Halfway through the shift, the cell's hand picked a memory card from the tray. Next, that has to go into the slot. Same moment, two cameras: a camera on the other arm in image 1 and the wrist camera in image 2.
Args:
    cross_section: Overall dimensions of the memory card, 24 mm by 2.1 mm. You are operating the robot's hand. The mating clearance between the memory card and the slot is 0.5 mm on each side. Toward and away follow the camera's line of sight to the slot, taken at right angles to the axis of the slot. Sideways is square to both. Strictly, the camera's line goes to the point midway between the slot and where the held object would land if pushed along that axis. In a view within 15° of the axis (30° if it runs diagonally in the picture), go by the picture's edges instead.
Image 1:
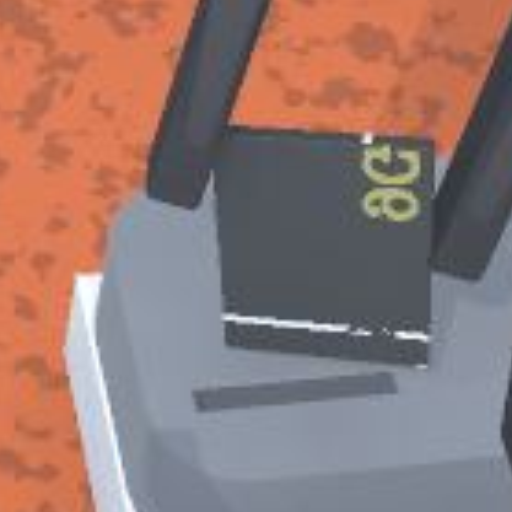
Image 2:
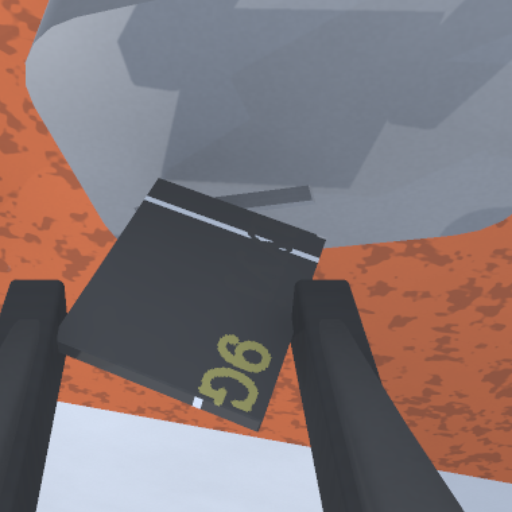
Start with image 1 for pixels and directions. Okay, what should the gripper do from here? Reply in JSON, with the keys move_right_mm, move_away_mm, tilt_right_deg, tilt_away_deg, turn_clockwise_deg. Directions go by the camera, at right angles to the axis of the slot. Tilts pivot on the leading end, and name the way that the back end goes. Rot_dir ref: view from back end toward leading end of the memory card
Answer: {"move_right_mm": -1.8, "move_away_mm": -3.8, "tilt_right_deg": 15, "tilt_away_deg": -9, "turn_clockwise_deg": -25}

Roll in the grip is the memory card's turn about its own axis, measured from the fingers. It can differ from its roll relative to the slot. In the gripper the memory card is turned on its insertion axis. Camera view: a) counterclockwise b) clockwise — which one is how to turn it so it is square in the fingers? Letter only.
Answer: a

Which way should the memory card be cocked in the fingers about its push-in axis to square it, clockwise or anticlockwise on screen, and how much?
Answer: anticlockwise, 9.5°
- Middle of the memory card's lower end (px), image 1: [326, 352]
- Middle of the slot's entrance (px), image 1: [297, 389]
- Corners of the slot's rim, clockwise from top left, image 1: [193, 388], [392, 369], [399, 390], [198, 409]
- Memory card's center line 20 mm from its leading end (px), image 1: [323, 222]
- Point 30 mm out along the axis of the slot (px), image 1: [350, 235]
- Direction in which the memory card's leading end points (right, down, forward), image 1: [0.12, 0.77, 0.63]
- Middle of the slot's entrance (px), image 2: [222, 205]
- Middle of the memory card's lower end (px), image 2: [240, 212]
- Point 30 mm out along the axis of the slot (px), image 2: [199, 395]
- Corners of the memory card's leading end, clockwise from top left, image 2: [159, 176], [327, 237], [322, 248], [157, 188]
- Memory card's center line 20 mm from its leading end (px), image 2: [190, 310]
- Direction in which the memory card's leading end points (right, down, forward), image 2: [0.34, -0.62, 0.71]
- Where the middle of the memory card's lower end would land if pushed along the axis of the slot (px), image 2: [242, 191]
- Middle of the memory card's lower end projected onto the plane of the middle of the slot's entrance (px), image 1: [320, 370]

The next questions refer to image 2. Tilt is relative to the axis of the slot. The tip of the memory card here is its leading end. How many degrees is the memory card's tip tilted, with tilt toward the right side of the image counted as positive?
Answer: 13.3°

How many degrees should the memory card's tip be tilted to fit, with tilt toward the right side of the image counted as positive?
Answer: -13.3°
